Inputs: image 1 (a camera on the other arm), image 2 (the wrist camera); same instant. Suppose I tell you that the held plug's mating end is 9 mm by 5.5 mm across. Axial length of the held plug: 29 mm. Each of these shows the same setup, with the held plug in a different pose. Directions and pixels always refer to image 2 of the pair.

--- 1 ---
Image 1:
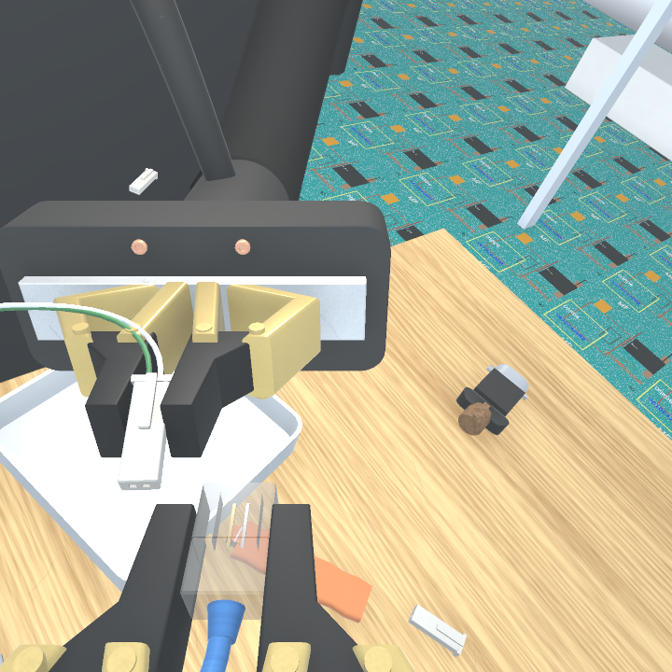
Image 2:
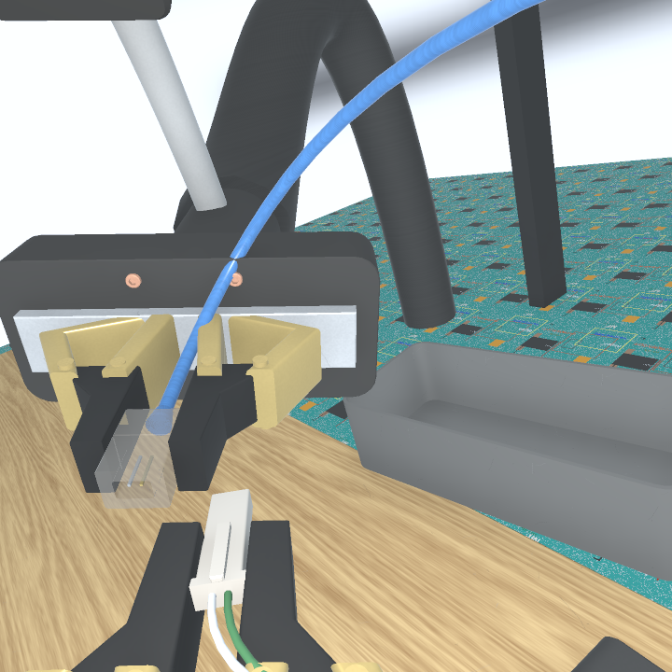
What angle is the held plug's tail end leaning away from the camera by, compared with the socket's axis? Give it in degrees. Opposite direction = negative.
-12
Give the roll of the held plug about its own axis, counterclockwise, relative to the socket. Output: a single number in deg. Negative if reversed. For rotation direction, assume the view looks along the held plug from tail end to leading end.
6
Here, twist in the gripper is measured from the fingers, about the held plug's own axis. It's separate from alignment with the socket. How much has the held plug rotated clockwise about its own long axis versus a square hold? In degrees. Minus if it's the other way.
-6
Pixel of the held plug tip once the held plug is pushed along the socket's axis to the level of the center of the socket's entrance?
(234, 489)

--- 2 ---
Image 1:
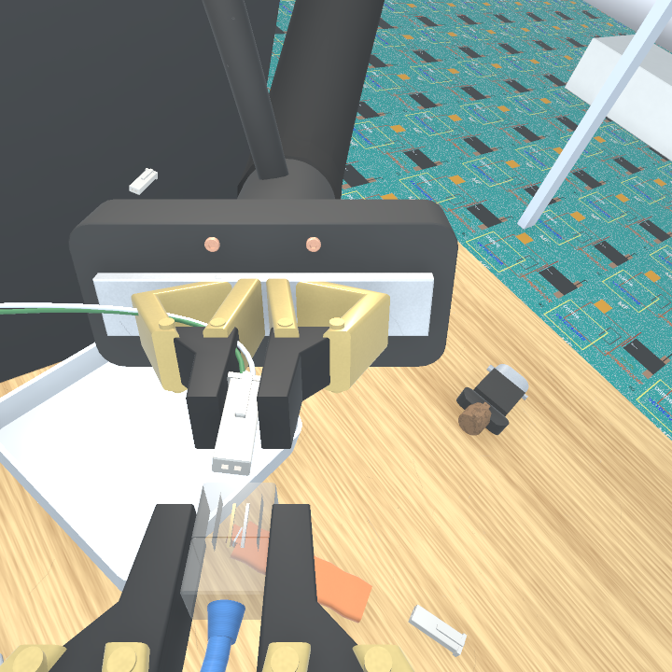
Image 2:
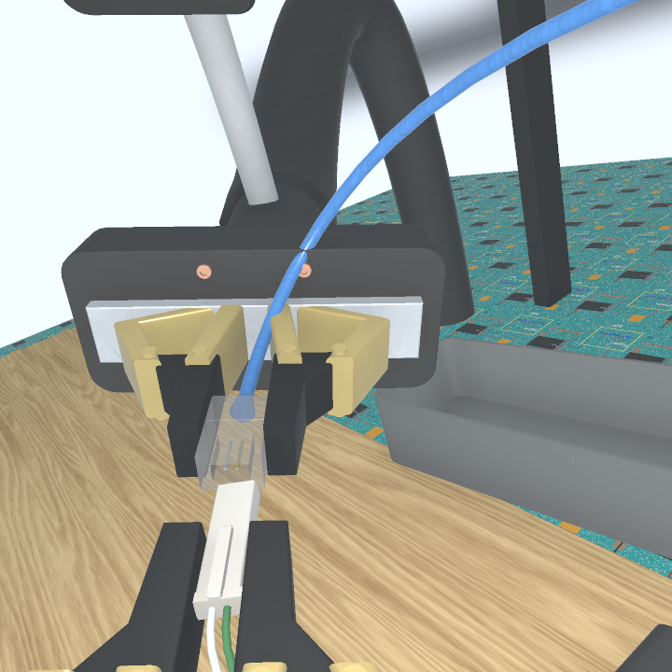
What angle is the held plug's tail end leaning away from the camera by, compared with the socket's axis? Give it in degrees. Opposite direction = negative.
3
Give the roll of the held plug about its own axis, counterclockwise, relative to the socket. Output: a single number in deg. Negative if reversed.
10
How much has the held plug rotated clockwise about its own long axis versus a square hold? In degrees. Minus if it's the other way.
-10
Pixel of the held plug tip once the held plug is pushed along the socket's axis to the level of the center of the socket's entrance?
(243, 467)
